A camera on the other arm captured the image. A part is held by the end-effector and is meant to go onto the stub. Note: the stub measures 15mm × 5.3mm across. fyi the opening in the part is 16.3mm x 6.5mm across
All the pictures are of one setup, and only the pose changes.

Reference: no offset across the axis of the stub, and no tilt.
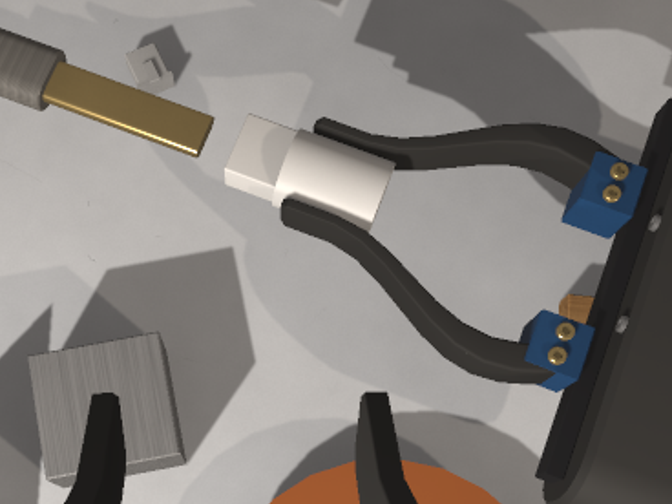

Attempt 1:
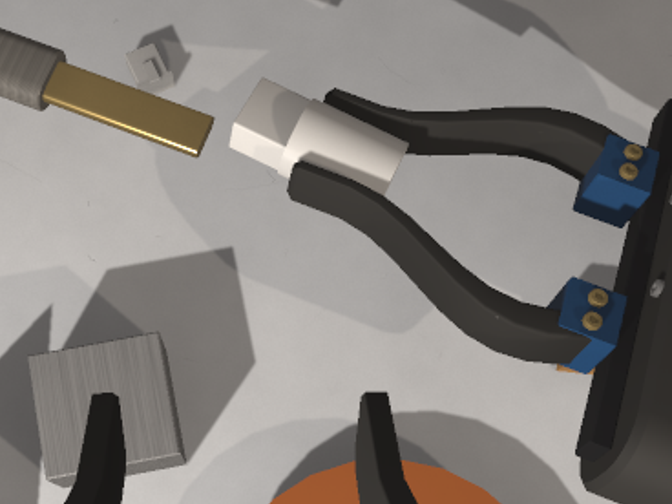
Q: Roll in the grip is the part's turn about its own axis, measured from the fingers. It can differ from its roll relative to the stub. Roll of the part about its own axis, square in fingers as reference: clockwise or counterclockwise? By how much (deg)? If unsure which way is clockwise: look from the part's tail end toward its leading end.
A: 0 degrees

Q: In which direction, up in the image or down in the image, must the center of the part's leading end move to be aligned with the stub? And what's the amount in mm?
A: down, 11.5 mm

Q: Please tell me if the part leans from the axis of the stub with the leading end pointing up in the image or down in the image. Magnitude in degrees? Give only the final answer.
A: up, 5 degrees
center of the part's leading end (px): (245, 111)
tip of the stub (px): (205, 137)

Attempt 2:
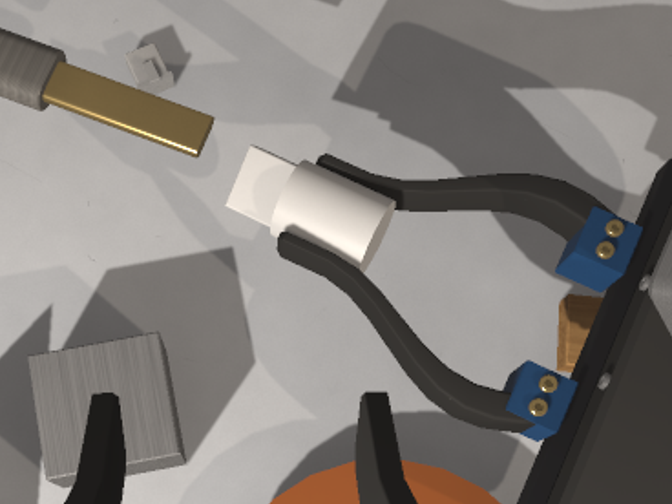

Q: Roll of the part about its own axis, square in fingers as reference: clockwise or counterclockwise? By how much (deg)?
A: counterclockwise, 26 degrees

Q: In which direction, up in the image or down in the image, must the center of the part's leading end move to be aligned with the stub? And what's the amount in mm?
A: up, 7.5 mm

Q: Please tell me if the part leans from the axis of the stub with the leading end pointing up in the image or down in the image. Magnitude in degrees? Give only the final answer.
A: up, 4 degrees
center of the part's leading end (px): (242, 176)
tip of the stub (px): (205, 137)
